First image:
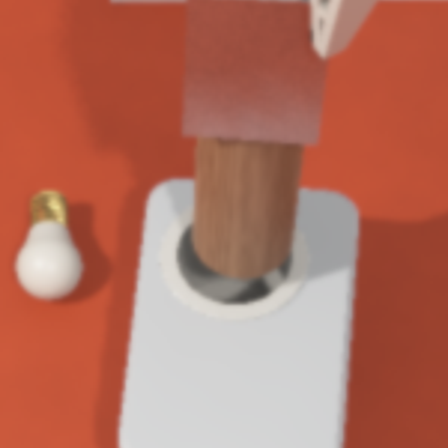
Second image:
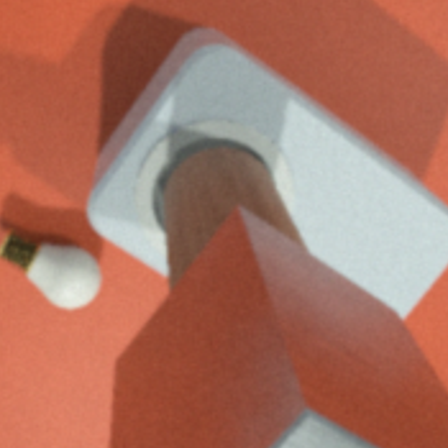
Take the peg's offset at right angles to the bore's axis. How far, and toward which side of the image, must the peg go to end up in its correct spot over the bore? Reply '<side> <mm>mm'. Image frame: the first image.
left 2.1mm

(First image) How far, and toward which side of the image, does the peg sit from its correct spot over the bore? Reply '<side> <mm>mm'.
right 2.1mm
